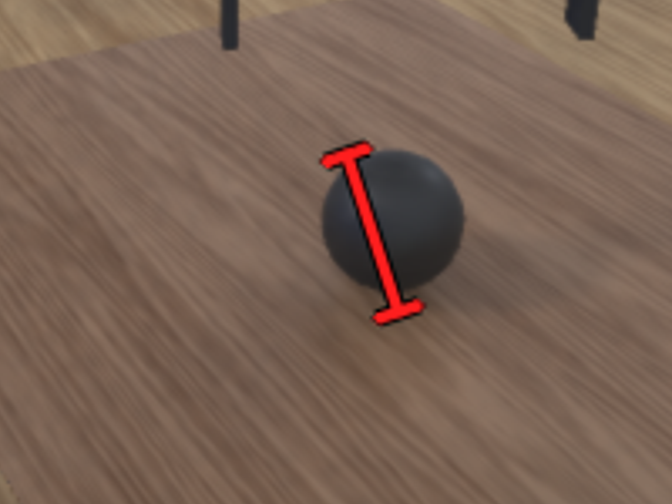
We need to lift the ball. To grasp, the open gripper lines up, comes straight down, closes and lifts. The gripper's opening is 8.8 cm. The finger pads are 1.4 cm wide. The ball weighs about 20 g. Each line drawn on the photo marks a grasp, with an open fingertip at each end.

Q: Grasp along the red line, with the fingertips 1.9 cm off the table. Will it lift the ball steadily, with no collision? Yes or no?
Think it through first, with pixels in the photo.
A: Open fingertips: [346, 155] and [398, 311]
Way in: clear.
The fingers overlap it by 2.1 cm from their tips.
Width at the pads: 3.9 cm
Once gripped, the pads press on it head-on.
Weight: about 20 g
Center of mass: [392, 220], 0.6 cm horizontally from the middle of where it's gripped
The pads can hold that.
Answer: Yes
